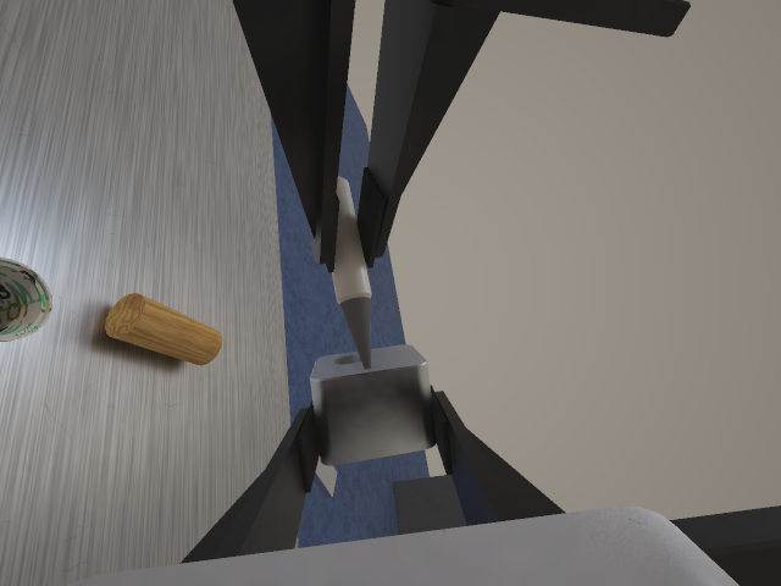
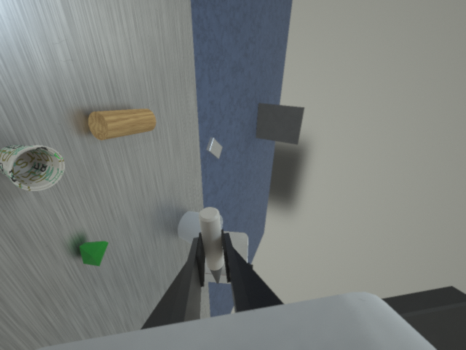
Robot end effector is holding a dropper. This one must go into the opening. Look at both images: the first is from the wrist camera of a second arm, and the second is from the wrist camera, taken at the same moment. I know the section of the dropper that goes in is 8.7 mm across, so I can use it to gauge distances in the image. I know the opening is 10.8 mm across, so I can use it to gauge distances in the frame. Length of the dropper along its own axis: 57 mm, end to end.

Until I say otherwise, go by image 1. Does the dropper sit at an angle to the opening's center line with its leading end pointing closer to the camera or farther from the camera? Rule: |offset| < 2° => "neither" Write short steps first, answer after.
If it were straight, the dropper would be seen about 75° from end-on
It's seen about 94° from end-on
Its back end leans 94 - 75 = 19° farther from the camera, so its leading end points closer to the camera
Answer: Closer
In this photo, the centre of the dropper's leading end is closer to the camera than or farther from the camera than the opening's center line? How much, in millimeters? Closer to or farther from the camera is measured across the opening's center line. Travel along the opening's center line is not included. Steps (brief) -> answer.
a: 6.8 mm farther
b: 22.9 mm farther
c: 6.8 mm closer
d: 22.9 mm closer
Image 1: leading end at (367, 368), opening at (349, 359)
Image 2: leading end at (217, 282), opening at (215, 245)
Let g be the gap along the axis, d the offset away from image 1's camera, and s the offset to the right in image 1
s ≈ 4.9 mm
In image 1 it looks -3.1 mm out along the axis: 0.97 g + 0.24 d - 0.01 s = -3.1
In image 2 it looks -21.1 mm out along the axis: 0.33 g + 0.89 d - 0.31 s = -21.1
Solving: g = 2.5 mm, d = -22.9 mm
Answer: d
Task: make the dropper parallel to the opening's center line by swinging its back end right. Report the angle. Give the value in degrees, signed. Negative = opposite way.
+3
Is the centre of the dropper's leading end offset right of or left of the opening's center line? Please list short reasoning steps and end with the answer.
Leading end at (367, 368), opening at (349, 359)
Gap along the axis ≈ 2.3 mm
Pushed straight in, it lands at (368, 377)
Its miss has a component of 16.8 px right
Scale that way ≈ 3.4 px/mm
Offset = 16.8 / 3.4 = 4.9 mm
Answer: Right
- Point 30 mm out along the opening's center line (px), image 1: (338, 268)
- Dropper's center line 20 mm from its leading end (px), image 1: (354, 297)
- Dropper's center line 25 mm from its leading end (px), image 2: (214, 256)
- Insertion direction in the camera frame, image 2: [0.02, 0.62, 0.78]
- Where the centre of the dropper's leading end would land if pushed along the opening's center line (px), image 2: (218, 283)
